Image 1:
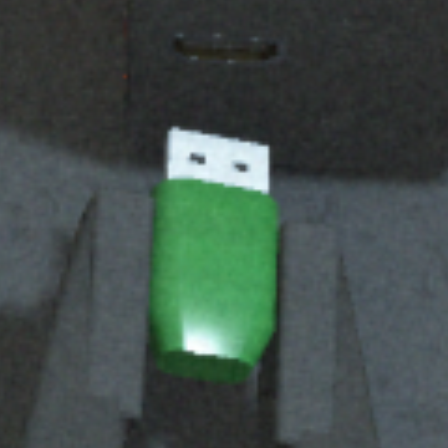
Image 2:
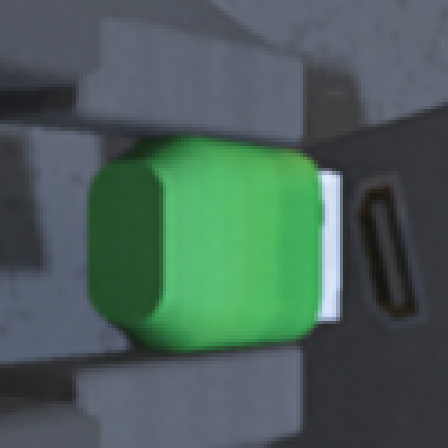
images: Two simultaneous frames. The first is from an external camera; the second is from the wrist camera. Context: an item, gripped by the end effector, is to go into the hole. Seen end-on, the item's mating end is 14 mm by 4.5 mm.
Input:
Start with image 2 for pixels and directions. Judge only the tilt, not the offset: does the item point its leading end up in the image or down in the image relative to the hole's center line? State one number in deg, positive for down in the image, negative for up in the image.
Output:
0
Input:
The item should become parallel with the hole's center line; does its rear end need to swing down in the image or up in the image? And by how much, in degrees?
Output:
0°
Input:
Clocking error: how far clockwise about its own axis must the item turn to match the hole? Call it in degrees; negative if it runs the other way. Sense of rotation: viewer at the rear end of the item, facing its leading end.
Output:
-14
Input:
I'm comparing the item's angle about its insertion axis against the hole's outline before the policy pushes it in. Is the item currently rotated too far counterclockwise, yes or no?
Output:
No.
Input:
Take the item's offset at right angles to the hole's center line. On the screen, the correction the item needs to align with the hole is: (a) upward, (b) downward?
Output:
(b) downward
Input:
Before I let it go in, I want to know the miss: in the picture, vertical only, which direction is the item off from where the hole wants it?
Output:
Up
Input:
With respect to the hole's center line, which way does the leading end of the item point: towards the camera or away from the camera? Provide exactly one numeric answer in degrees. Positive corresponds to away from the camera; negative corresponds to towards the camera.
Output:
1
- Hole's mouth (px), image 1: (225, 50)
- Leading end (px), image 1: (215, 144)
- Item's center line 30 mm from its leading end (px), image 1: (205, 337)
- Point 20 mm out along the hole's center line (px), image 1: (219, 176)
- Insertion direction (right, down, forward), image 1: [0.07, -0.92, 0.38]
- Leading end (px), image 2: (319, 246)
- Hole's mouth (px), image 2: (385, 253)
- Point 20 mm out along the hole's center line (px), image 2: (296, 253)
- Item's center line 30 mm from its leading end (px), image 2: (155, 242)
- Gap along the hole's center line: 15.1 mm
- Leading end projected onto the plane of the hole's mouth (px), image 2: (384, 246)
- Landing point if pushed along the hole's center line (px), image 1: (220, 49)
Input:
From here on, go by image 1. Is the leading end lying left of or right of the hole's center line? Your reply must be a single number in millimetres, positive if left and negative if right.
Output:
0.7
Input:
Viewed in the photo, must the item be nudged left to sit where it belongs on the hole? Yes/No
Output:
No
